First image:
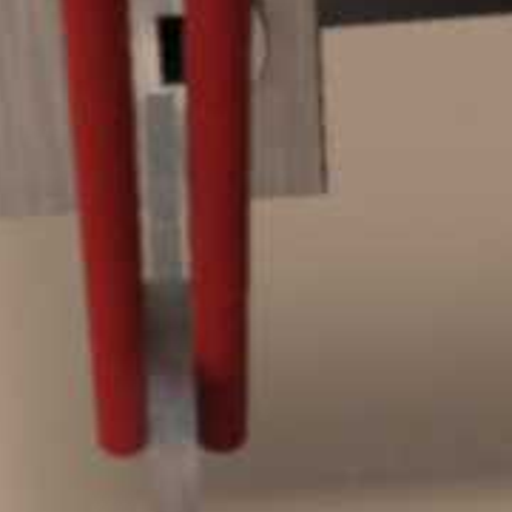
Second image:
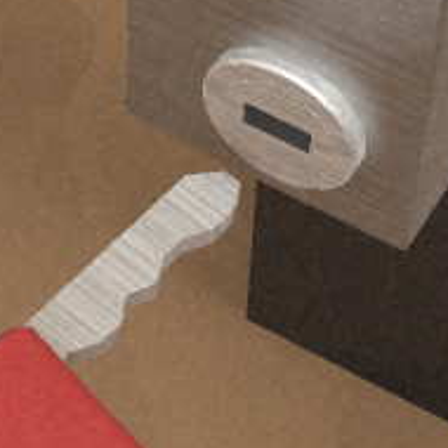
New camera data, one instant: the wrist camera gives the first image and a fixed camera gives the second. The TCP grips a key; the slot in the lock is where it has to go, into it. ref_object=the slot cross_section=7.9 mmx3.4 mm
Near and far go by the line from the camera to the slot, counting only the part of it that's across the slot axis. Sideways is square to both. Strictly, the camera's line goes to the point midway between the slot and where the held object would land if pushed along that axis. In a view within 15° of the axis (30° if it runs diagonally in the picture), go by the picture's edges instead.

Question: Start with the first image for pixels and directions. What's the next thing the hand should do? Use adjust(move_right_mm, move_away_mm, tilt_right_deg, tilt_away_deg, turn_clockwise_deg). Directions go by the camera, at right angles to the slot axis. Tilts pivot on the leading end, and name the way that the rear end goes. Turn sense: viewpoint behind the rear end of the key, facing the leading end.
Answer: adjust(1.7, 0.1, 0, -10, -3)
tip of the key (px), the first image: [159, 101]
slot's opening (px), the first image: [175, 49]
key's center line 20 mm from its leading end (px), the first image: [165, 251]
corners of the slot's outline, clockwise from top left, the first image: [154, 15], [190, 12], [196, 83], [161, 86]
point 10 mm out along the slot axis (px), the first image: [178, 103]
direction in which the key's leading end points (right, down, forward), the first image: [-0.04, -0.71, 0.70]
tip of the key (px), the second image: [231, 184]
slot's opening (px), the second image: [277, 127]
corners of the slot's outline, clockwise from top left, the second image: [244, 101], [311, 133], [309, 153], [243, 121]
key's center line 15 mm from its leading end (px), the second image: [133, 277]
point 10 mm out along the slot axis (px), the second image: [228, 194]
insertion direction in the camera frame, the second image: [0.51, -0.70, 0.50]
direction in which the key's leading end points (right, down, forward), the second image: [0.65, -0.61, 0.45]
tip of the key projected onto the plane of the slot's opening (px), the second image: [279, 118]
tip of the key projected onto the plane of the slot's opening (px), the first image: [157, 49]
